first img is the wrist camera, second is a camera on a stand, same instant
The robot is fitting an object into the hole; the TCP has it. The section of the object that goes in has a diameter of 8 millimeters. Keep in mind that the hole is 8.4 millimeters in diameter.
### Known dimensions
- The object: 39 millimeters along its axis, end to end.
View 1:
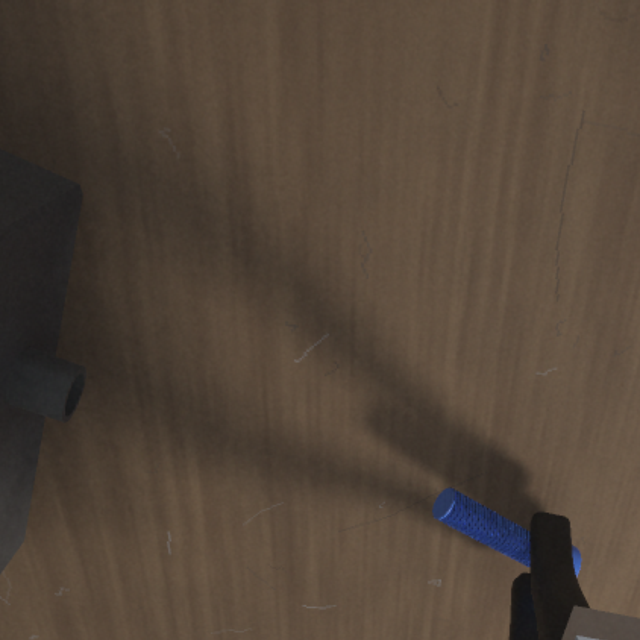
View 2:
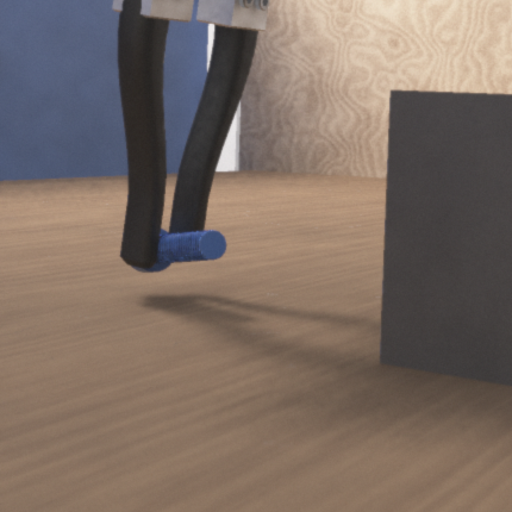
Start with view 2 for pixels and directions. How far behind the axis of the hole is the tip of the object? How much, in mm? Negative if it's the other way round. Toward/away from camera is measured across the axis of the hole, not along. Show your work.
View 2: tip at [213, 244], hole at [438, 263]
View 1: tip at [442, 502], hole at [74, 394]
Let g be the gap along the axis, d the offset away from view 2's camera, and s the offset downward in view 2
s ≈ 2.1 mm
In view 2 it looks 57.6 mm out along the axis: 0.78 g - 0.62 d = 57.6
In view 1 it looks 69.2 mm out along the axis: 0.98 g + 0.13 d + 0.15 s = 69.2
Solving: g = 70.8 mm, d = -3.8 mm
Final answer: -3.8
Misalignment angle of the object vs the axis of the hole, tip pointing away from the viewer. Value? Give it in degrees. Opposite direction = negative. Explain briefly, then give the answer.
Tip at [213, 244]
30 mm back along its center line: [159, 249]
If it were straight, that would be at [135, 235]
The difference has a component of 23.3 px away from the viewer
At about 2.99 px/mm, that's 23.3 / 2.99 = 7.8 mm
Its rear end leans asin(7.8 / 30) = 15° that way, so its tip points toward the viewer
Final answer: -15
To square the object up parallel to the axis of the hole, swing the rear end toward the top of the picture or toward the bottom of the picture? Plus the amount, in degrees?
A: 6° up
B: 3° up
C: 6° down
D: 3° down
A
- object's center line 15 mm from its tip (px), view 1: [493, 530]
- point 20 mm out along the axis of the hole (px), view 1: [191, 435]
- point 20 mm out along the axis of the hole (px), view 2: [372, 255]
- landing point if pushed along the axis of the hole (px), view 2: [428, 271]
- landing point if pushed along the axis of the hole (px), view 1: [81, 374]
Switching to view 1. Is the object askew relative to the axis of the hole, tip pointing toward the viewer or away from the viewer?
toward
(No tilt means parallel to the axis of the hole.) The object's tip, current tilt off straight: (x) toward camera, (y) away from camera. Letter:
x
